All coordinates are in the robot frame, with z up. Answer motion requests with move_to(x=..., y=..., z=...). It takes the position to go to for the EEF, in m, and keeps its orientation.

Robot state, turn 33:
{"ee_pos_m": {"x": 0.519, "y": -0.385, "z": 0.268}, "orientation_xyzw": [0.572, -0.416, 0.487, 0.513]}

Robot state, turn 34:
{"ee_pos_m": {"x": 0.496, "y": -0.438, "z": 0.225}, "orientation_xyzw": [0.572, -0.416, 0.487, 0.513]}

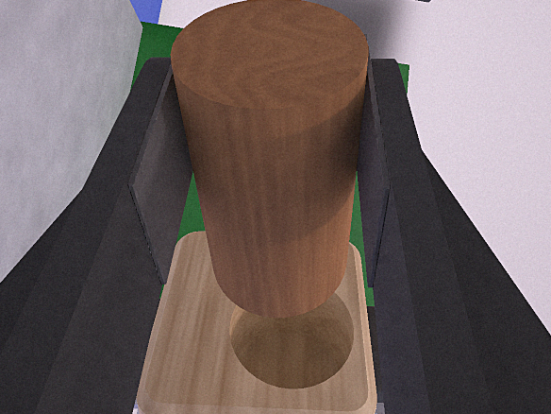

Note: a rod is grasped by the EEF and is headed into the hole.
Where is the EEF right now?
{"x": 0.496, "y": -0.438, "z": 0.225}

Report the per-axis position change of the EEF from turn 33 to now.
{"x": -0.023, "y": -0.053, "z": -0.043}
